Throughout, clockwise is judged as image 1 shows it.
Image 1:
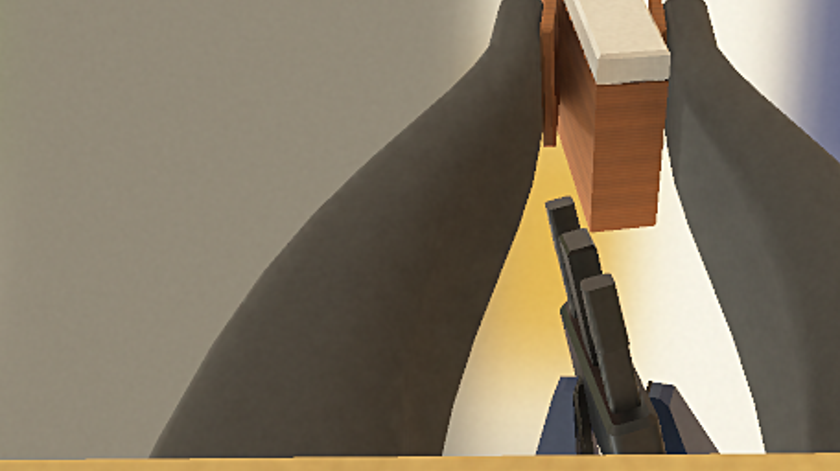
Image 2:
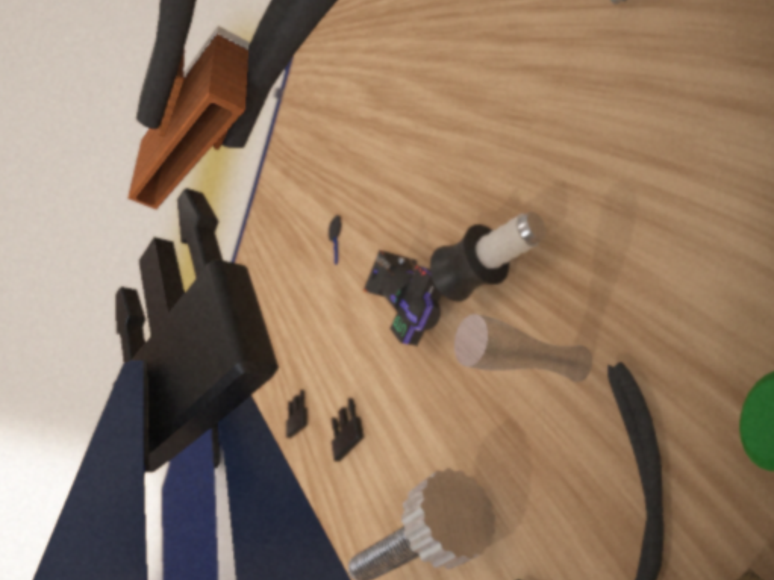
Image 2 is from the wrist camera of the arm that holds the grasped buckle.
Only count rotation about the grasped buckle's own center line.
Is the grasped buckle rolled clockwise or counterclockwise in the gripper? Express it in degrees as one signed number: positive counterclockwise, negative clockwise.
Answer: 26
